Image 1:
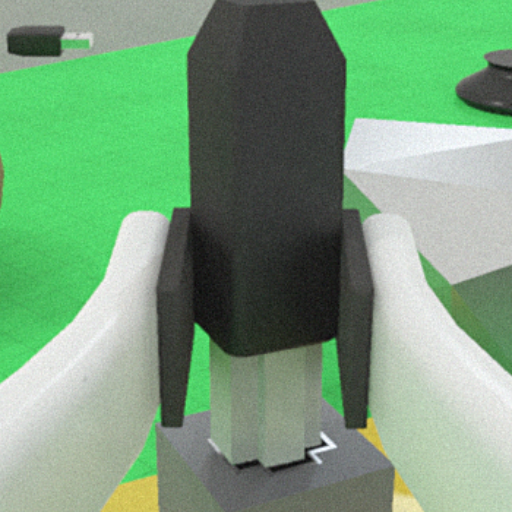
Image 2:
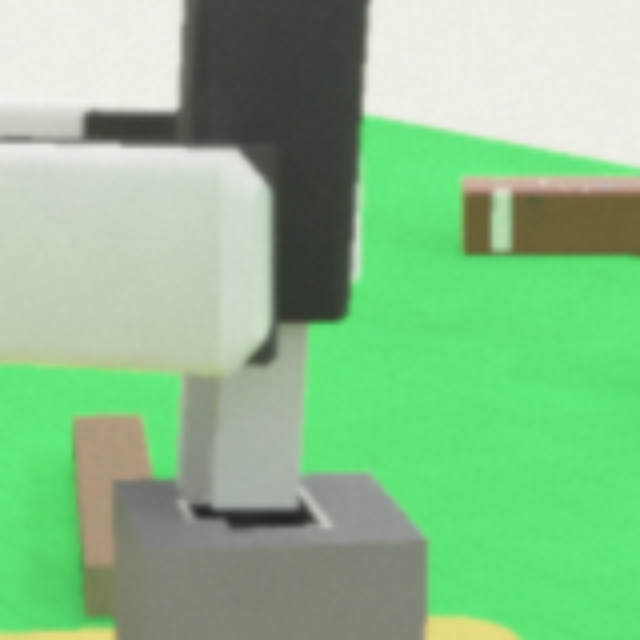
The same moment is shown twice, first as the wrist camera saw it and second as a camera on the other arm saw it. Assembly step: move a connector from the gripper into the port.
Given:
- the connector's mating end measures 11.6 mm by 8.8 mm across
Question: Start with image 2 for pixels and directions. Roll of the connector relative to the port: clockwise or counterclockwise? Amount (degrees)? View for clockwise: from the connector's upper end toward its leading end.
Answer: Clockwise, 3°

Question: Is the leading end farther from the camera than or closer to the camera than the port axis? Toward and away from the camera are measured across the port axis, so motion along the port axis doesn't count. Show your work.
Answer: Image 2: leading end at (246, 491), port at (263, 508)
Image 1: leading end at (265, 443), port at (271, 443)
Let g be the gap along the axis, d the offset away from image 2's camera, and s the offset to the right in image 2
s ≈ -1.4 mm
In image 2 it looks 1.4 mm out along the axis: 0.97 g + 0.25 d = 1.4
In image 1 it looks -0.7 mm across the axis (right is positive): -0.95 d - 0.3 s = -0.7
Solving: g = 1.1 mm, d = 1.2 mm
=> Farther

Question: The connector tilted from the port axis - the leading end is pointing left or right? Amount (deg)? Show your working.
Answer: Leading end at (246, 491)
30 mm back along its center line: (268, 112)
If it were straight, that would be at (248, 111)
The difference has a component of 19.3 px right
At about 13.12 px/mm, that's 19.3 / 13.12 = 1.5 mm
Its upper end leans asin(1.5 / 30) = 3° that way, so its leading end points left
=> Left, 3°
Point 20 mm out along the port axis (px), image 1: (273, 295)
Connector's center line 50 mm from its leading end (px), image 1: (265, 24)
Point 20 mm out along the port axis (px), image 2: (265, 257)
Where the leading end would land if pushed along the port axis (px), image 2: (246, 504)
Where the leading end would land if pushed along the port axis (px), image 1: (265, 450)

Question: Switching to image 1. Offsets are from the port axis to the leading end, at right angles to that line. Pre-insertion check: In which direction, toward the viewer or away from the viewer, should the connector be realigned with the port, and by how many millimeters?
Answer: Away from the viewer, 1.7 mm

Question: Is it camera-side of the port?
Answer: Yes.

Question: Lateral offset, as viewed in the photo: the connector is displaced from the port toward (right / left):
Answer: Left

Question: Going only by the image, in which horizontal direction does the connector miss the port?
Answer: Leftward
